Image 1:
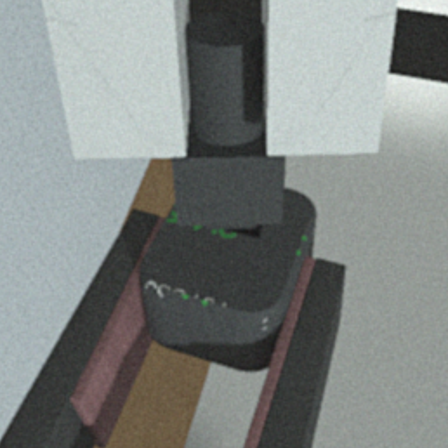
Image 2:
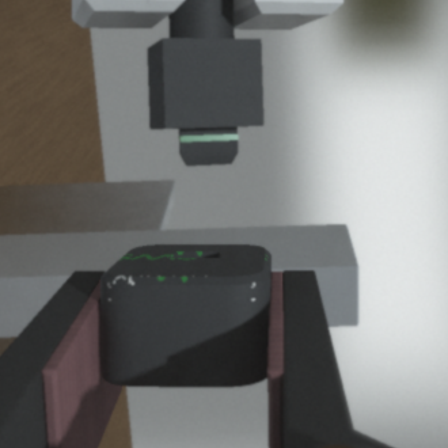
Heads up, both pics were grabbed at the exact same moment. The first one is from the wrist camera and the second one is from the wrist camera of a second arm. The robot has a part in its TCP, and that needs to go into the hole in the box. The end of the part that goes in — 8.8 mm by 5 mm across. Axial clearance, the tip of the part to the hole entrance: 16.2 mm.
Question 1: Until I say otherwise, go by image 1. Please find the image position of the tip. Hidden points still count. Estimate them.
(230, 218)

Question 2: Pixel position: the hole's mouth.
(239, 221)

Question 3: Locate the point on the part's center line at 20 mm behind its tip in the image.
(227, 117)

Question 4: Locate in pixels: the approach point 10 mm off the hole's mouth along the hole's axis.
(239, 182)

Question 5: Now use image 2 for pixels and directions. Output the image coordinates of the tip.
(206, 164)

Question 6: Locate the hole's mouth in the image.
(196, 254)

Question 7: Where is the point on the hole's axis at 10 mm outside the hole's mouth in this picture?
(195, 196)

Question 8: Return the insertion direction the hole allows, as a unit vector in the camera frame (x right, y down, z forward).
[0.01, 1.00, 0.02]

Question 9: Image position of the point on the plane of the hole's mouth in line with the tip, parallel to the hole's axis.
(207, 270)

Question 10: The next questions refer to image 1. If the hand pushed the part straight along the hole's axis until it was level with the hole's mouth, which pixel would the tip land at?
(231, 284)

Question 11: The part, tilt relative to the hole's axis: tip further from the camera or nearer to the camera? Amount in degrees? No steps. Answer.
1° nearer

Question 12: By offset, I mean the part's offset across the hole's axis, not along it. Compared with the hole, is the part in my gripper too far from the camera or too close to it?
It's too close to the camera.

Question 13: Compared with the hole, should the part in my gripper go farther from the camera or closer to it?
It should go farther from the camera.

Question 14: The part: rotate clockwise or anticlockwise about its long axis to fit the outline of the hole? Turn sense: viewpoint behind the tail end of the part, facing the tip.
clockwise
